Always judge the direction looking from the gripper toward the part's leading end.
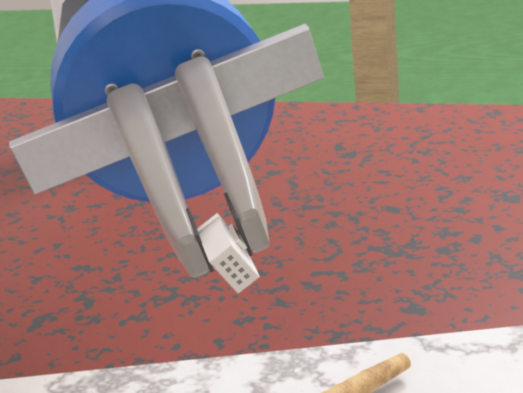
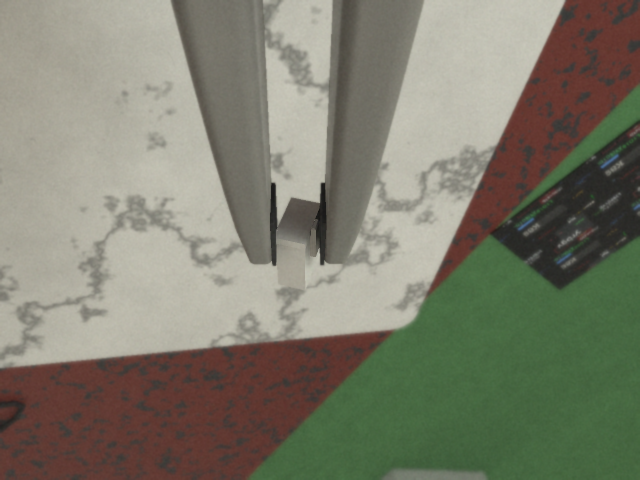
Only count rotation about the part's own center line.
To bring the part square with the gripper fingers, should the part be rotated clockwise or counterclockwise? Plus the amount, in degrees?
counterclockwise, 17°
